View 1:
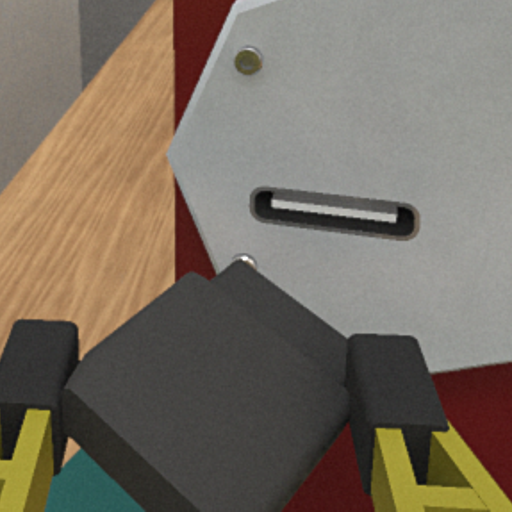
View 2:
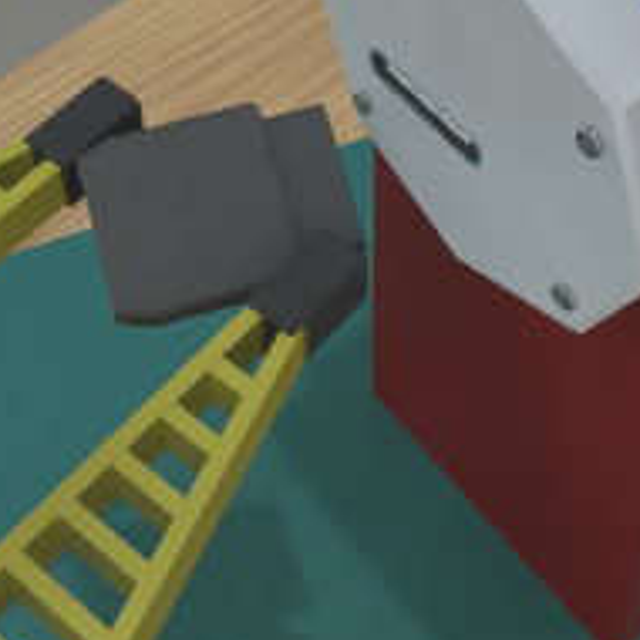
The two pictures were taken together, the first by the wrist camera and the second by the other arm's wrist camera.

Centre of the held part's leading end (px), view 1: (297, 313)
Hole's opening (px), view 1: (332, 213)
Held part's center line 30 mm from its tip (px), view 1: (182, 428)
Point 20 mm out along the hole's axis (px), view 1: (319, 278)
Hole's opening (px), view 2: (423, 106)
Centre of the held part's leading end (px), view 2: (344, 176)
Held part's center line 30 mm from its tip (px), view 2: (158, 225)
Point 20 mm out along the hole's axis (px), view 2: (320, 170)
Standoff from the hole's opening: 12.9 mm
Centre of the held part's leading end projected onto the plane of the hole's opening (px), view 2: (407, 136)
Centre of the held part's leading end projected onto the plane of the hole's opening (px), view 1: (307, 269)
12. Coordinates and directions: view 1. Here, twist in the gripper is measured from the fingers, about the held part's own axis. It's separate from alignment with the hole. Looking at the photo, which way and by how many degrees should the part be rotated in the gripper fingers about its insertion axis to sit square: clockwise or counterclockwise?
counterclockwise, 19°
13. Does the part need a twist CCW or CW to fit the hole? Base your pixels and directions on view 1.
It needs a 20° twist CCW.
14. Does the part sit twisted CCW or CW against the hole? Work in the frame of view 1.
It sits twisted 20° CW.
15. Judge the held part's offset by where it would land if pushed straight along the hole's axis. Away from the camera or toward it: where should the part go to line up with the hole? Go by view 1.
Toward it
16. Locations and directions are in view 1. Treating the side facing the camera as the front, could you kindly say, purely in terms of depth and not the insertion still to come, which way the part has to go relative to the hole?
Toward the front
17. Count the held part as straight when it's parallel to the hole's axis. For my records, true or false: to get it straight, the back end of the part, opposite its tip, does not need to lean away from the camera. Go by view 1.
True
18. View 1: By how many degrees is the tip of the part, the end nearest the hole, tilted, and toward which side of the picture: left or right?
21° to the right
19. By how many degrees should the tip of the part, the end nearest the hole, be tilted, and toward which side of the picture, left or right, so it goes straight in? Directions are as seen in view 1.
21° to the left
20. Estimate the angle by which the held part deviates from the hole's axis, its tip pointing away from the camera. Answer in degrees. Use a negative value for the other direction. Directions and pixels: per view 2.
-13
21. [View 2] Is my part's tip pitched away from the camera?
No.
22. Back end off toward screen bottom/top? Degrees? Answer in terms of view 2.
Toward screen top, 17°
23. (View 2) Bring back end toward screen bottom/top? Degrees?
Toward screen bottom, 17°
